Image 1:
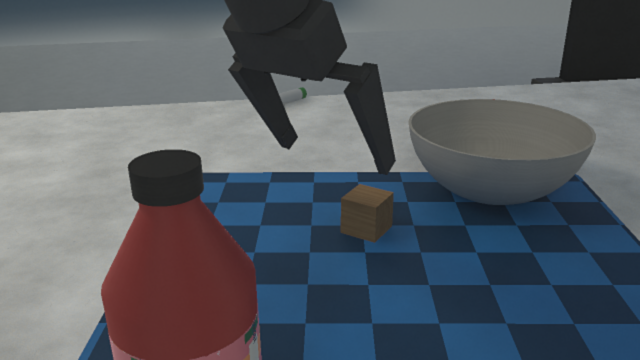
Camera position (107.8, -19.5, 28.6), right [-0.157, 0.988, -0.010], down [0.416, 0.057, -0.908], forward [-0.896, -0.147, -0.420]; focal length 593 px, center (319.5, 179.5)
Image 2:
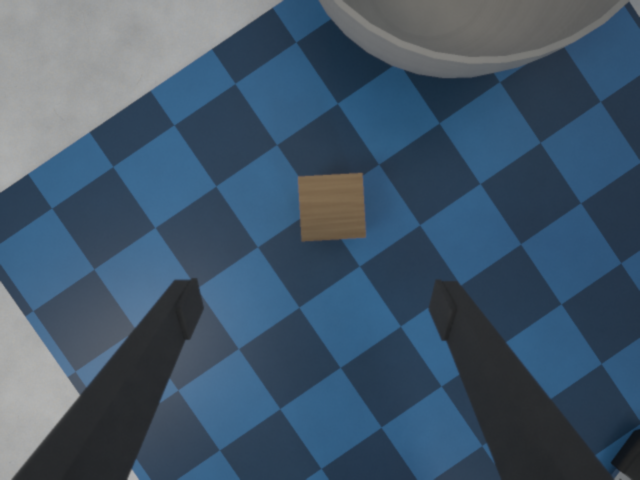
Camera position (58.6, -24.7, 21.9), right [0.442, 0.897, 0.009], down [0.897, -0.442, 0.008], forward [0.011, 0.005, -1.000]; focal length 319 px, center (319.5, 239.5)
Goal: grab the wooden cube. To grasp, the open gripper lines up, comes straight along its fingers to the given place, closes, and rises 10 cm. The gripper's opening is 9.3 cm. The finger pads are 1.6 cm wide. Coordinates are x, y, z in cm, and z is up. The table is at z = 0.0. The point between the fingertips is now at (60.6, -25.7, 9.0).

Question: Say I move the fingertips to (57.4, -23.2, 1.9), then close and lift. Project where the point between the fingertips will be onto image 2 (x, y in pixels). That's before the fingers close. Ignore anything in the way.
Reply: (330, 209)

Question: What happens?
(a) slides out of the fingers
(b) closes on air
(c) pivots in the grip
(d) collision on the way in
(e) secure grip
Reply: e

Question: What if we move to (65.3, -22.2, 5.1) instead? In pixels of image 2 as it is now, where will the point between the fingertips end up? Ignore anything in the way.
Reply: (416, 329)

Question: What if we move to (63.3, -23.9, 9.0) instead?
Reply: (386, 332)

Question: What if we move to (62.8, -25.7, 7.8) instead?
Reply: (338, 332)
